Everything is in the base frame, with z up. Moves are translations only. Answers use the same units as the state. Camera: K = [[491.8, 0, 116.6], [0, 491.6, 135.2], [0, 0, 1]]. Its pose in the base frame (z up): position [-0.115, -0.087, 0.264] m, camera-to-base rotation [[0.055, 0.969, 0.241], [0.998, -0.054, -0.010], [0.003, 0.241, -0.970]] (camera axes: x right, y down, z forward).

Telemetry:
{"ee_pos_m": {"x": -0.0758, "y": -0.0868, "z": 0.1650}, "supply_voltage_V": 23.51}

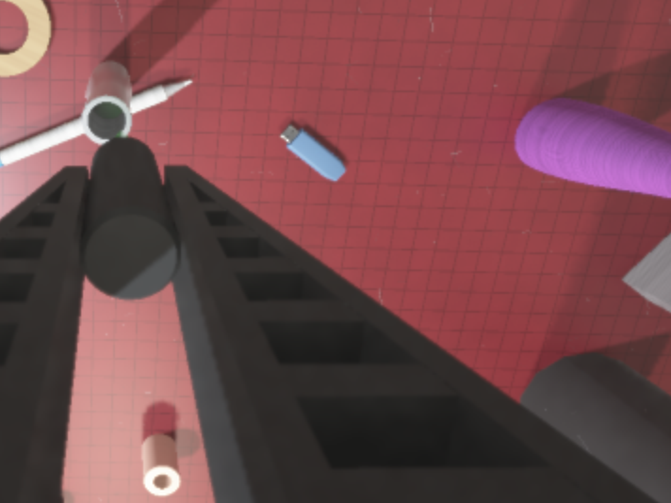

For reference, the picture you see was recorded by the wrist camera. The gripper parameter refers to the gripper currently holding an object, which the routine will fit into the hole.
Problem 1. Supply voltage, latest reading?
23.51 V
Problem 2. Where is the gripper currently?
{"x": -0.0758, "y": -0.0868, "z": 0.1650}
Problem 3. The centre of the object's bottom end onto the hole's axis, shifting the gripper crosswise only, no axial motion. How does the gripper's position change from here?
{"x": -0.0018, "y": -0.0047, "z": 0.0000}
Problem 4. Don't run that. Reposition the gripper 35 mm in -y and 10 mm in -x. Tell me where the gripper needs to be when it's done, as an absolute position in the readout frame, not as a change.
{"x": -0.0858, "y": -0.1218, "z": 0.1650}
